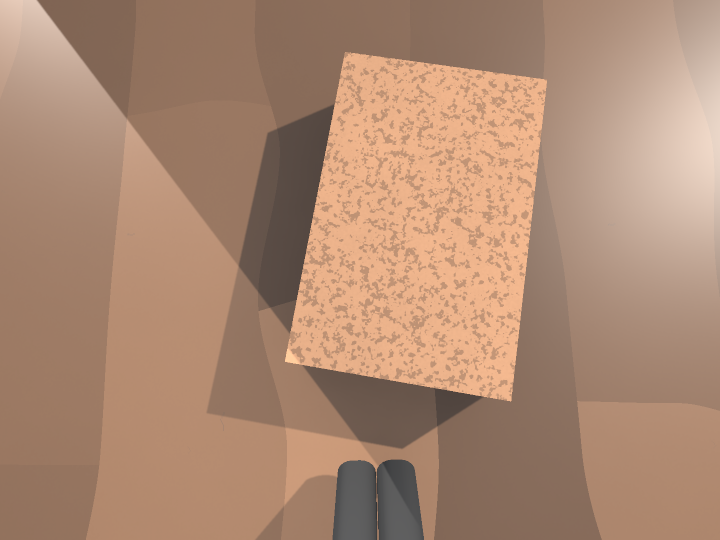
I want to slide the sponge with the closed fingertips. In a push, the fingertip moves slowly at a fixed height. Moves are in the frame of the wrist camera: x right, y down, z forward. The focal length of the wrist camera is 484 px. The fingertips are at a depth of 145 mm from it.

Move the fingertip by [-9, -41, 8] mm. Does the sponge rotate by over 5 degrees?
Yes.

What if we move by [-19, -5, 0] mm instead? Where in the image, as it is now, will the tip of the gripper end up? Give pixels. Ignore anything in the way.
[313, 452]
